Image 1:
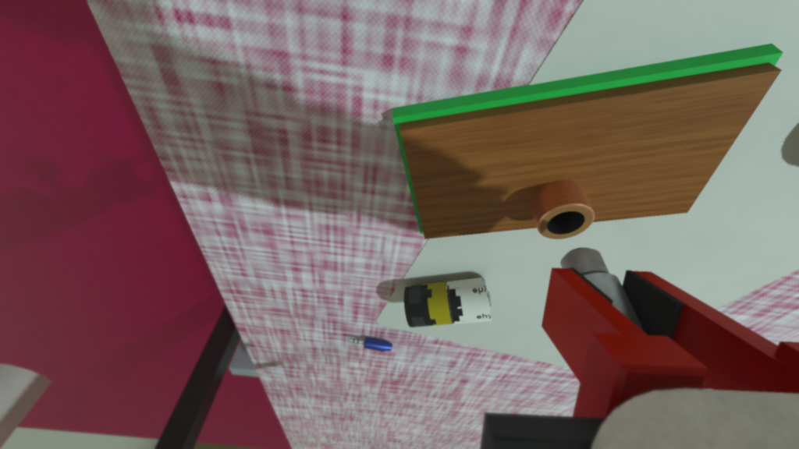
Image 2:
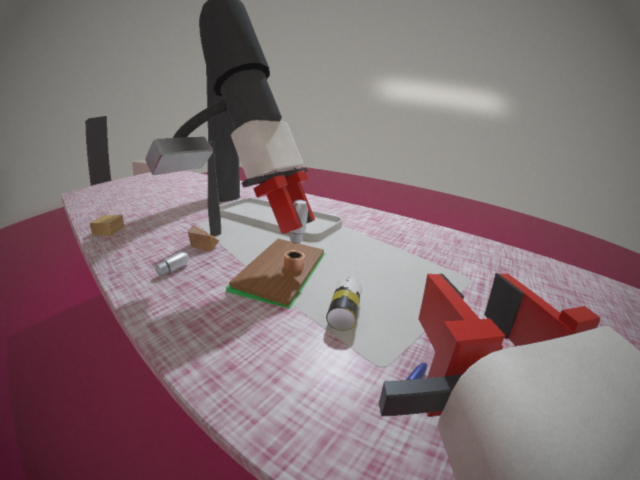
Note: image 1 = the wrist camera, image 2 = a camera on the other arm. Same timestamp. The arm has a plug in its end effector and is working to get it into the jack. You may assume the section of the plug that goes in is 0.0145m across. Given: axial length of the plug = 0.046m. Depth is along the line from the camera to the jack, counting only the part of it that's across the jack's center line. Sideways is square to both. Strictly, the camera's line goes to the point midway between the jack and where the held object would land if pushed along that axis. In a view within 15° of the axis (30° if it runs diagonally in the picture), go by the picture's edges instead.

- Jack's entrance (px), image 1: [565, 223]
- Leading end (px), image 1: [578, 255]
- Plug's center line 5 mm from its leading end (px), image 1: [582, 265]
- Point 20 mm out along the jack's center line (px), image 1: [581, 261]
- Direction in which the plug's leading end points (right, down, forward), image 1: [0.03, -0.75, 0.66]
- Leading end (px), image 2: [296, 241]
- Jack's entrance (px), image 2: [294, 255]
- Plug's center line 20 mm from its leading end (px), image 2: [297, 224]
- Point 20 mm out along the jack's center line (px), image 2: [296, 239]
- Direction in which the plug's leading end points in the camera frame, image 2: [-0.13, 0.91, 0.40]
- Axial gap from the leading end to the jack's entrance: 17 mm
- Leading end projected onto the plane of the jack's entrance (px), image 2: [294, 255]
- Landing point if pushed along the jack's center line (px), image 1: [565, 223]
